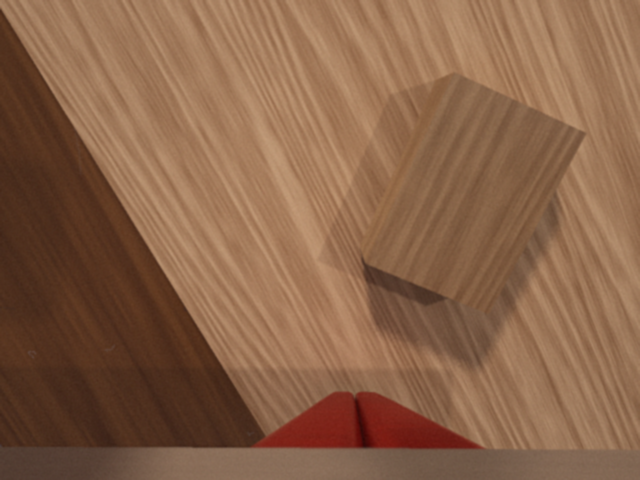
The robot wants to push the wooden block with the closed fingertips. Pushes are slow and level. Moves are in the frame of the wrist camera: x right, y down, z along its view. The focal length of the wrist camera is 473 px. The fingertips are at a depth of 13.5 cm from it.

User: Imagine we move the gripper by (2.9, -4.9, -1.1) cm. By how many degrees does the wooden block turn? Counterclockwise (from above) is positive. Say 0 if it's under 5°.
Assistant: 25

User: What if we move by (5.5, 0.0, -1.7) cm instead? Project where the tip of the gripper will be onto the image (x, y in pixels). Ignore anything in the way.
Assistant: (580, 432)
